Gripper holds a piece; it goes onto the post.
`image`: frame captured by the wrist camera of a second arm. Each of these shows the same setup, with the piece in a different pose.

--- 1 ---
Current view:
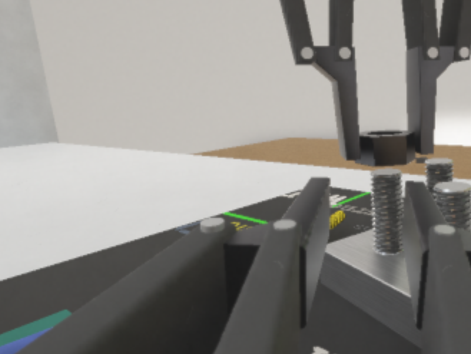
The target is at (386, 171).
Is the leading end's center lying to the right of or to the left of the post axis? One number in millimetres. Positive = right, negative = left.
0.0
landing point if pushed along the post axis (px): (386, 171)

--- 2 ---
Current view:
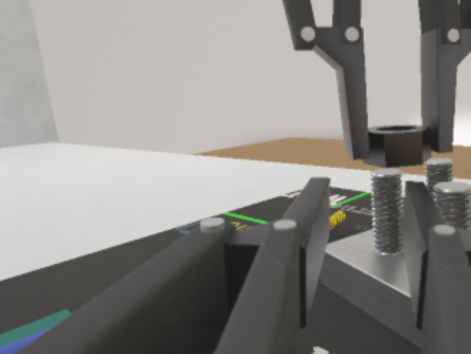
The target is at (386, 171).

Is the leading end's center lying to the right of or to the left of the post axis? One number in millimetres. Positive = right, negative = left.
5.4
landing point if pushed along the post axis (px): (398, 182)

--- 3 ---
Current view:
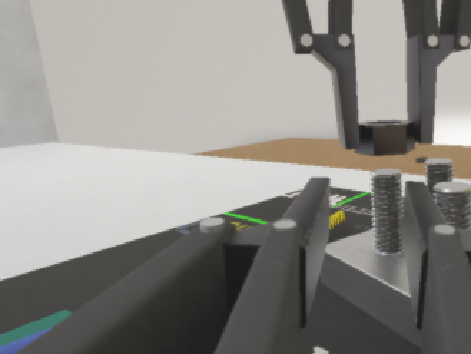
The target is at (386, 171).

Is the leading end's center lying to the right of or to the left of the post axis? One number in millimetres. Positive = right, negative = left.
0.0
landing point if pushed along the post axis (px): (386, 171)

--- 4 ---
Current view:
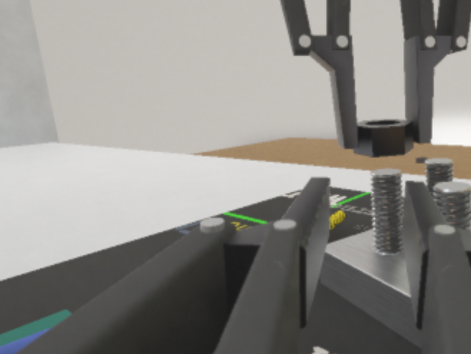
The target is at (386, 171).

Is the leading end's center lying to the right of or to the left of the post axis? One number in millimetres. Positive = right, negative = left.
-0.6
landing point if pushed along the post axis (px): (384, 170)

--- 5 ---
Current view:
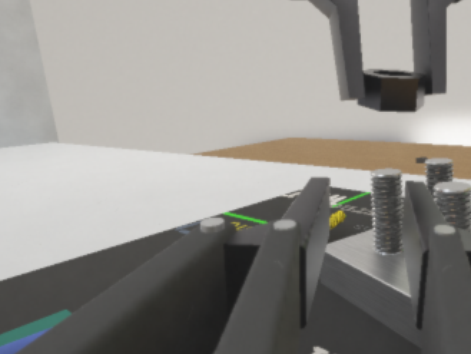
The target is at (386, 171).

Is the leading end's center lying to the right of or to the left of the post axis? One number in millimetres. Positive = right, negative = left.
3.3
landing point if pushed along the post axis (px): (393, 178)

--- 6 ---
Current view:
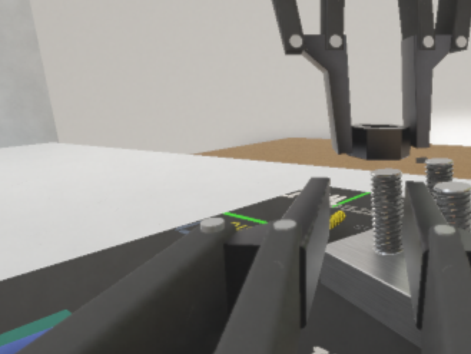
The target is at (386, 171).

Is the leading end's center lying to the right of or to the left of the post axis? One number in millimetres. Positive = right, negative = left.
-3.0
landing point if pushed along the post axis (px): (379, 174)

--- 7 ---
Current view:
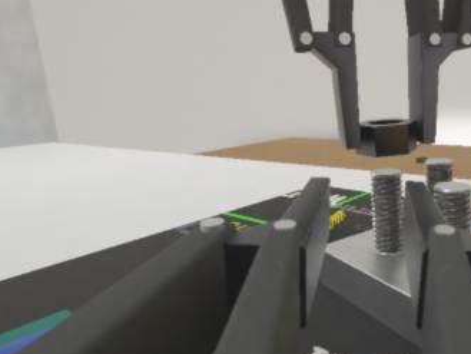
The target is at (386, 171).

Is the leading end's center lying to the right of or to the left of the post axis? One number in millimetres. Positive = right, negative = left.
0.8
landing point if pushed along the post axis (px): (387, 172)

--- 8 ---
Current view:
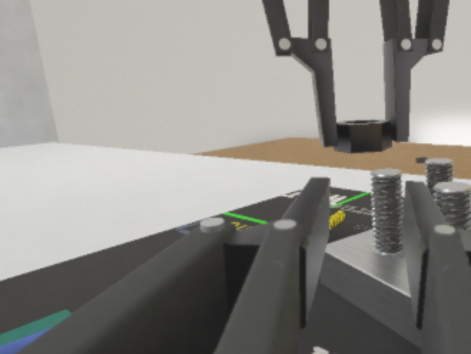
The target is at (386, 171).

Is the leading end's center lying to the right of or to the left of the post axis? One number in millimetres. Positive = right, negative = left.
-10.6
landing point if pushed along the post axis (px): (364, 168)
